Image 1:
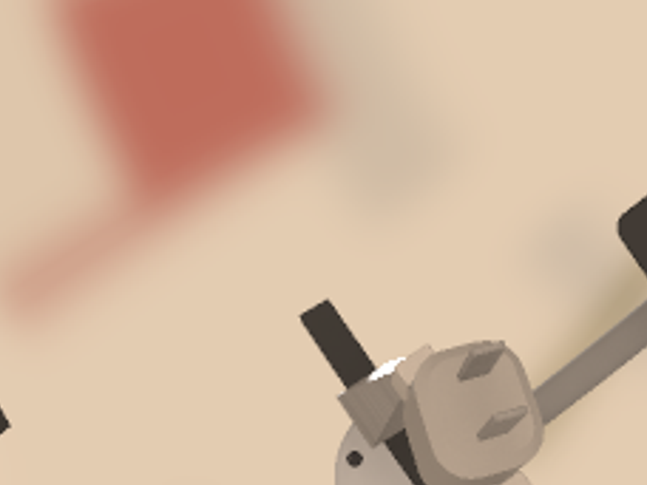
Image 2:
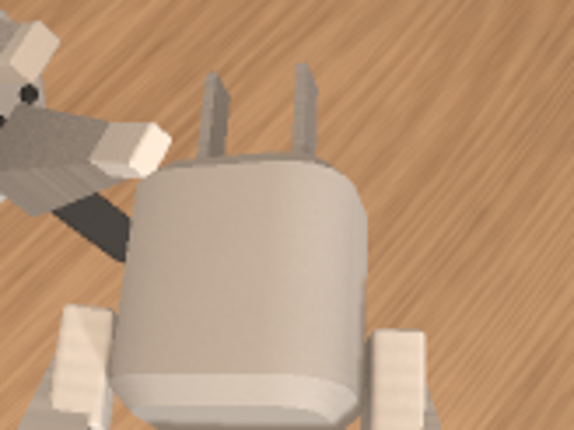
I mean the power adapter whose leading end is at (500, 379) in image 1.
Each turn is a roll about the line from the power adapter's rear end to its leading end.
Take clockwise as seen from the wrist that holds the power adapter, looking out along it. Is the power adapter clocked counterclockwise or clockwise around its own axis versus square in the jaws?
counterclockwise

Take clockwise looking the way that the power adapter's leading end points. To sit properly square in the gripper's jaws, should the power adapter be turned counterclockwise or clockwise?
clockwise
